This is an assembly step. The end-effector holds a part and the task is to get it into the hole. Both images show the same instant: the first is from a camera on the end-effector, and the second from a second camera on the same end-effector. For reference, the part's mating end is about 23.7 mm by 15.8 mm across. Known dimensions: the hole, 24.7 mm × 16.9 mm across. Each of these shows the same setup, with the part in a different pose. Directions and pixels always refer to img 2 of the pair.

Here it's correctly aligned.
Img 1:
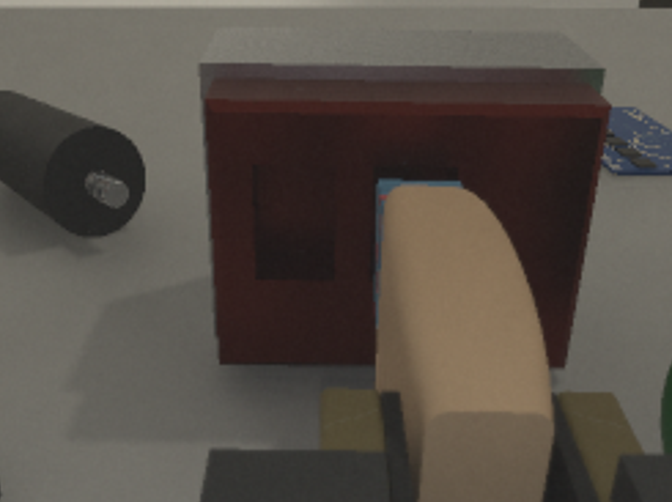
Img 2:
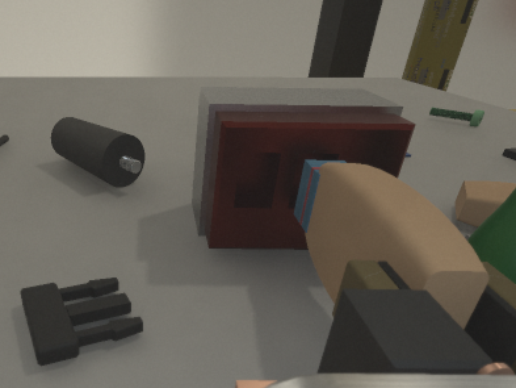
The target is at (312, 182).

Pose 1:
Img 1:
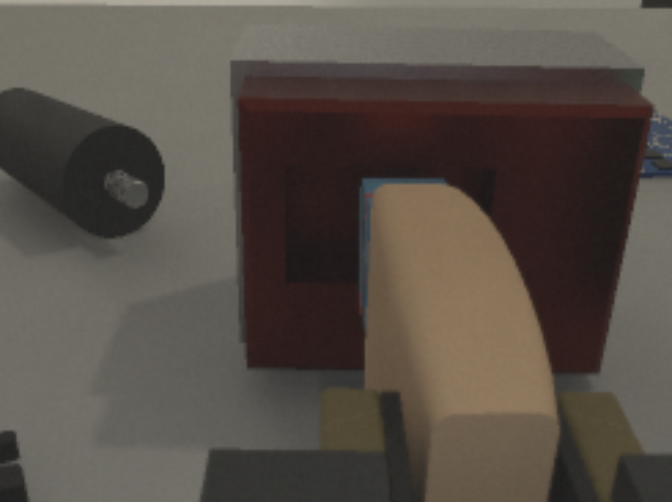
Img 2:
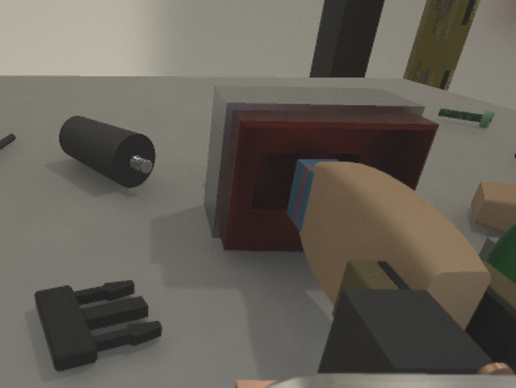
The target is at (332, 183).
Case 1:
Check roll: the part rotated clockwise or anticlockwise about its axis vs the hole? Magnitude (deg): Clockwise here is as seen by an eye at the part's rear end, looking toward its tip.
0 deg

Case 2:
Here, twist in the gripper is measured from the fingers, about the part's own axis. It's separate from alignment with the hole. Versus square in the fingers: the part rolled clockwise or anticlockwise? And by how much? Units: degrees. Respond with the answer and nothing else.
0 deg

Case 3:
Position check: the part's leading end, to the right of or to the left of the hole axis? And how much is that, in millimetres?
10 mm left

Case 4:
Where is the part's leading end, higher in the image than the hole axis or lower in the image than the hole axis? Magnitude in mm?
0 mm

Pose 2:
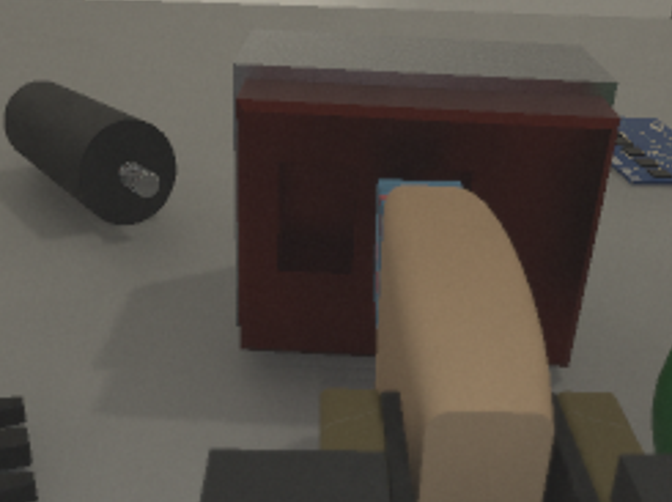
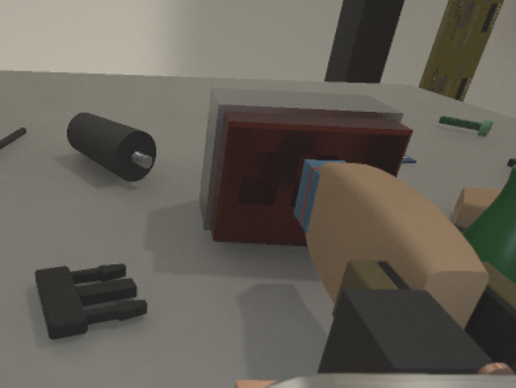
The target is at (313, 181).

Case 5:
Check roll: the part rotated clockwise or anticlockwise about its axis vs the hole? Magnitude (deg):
1 deg anticlockwise

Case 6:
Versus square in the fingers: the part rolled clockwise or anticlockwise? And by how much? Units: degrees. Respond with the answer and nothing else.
0 deg

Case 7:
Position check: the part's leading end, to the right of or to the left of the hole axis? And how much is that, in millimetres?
4 mm left

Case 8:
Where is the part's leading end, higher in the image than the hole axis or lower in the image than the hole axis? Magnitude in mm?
4 mm higher

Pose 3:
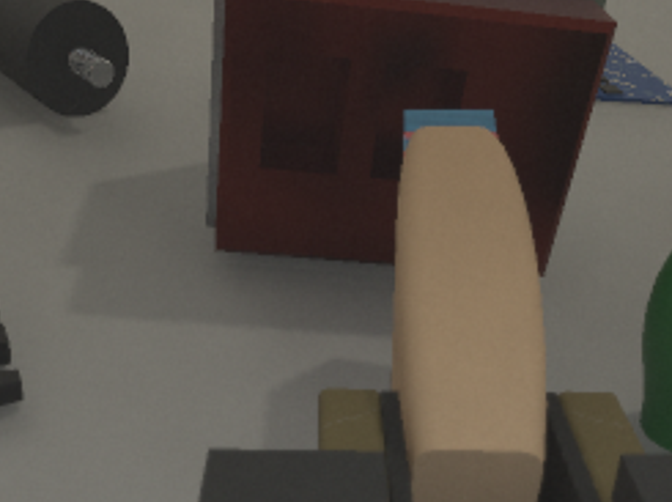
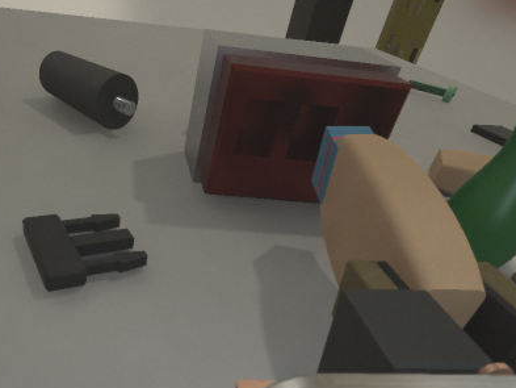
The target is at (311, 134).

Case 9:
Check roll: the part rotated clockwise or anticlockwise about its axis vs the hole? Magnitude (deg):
8 deg anticlockwise

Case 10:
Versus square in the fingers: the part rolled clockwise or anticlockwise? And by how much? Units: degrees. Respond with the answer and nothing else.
2 deg anticlockwise

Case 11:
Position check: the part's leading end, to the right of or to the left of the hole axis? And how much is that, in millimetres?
2 mm right

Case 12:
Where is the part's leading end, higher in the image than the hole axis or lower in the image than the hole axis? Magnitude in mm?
1 mm higher
